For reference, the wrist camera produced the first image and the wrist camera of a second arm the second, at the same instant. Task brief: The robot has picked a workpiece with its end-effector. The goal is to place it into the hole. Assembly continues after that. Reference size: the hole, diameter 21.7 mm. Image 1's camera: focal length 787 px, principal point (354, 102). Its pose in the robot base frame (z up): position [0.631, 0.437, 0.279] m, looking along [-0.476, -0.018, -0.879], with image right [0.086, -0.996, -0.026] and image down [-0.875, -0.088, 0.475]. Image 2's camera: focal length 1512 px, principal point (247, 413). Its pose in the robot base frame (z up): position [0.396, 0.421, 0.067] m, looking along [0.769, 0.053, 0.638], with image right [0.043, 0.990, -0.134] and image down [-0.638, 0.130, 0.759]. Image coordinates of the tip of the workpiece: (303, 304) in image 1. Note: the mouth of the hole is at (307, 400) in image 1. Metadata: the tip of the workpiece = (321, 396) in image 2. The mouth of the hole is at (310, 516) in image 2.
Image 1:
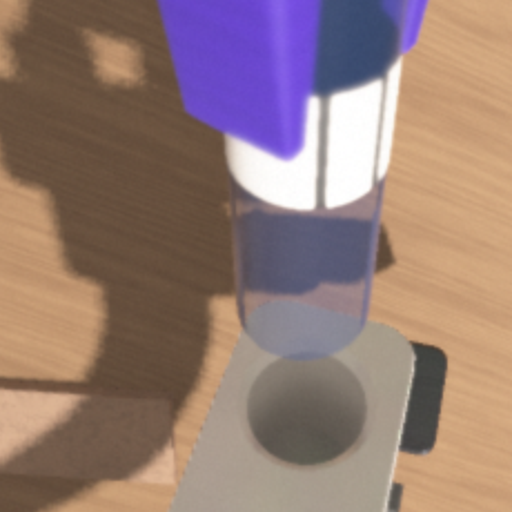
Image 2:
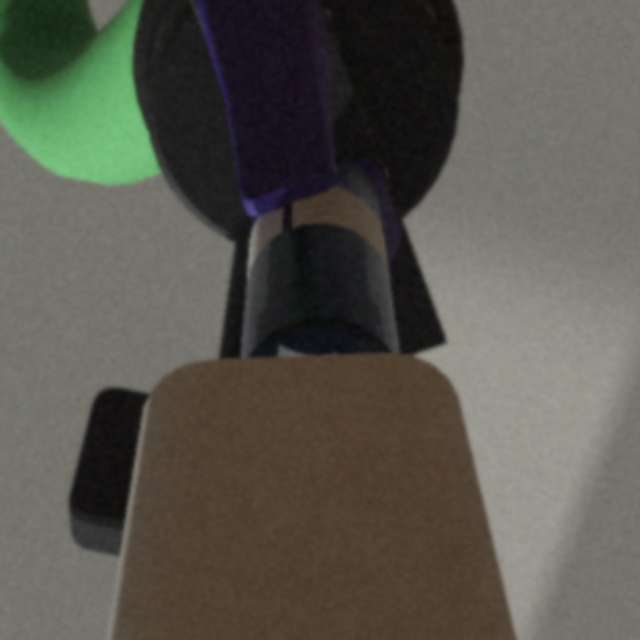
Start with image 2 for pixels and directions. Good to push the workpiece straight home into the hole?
Not yet. Move the workpiece 2.0 mm left and 0.6 mm farther from the camera. Then guide it straight in.
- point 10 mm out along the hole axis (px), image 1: (309, 370)
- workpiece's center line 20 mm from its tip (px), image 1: (306, 221)
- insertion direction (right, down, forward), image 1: [-0.08, 0.76, 0.65]
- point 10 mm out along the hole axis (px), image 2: (308, 470)
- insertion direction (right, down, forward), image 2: [-0.01, 0.47, -0.88]
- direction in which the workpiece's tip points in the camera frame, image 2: [-0.03, 0.46, -0.89]
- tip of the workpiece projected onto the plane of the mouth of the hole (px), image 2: (328, 510)
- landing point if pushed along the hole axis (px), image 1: (297, 394)
